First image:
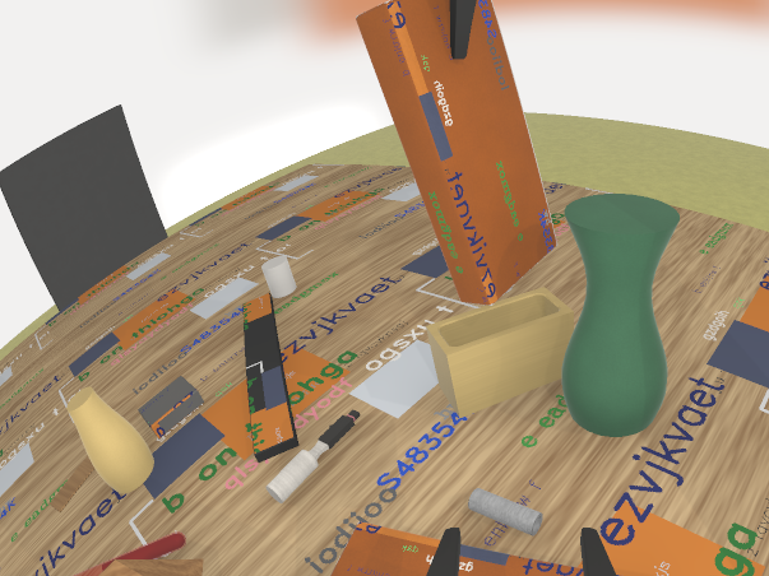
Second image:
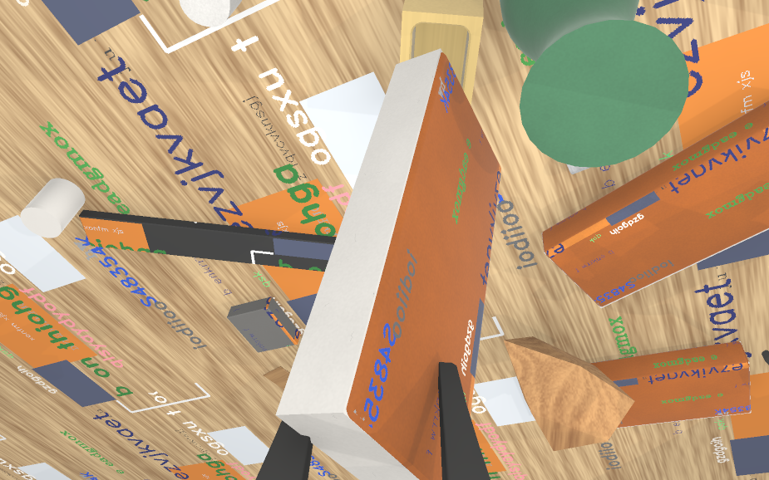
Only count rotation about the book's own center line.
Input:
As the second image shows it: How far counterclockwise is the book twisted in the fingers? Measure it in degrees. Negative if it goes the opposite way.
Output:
+31
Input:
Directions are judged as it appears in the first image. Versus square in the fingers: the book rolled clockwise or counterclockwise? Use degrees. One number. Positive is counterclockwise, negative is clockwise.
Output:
+31
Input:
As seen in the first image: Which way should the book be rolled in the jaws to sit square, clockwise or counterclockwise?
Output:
clockwise
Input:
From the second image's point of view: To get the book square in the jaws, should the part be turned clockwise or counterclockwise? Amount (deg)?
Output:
31° clockwise
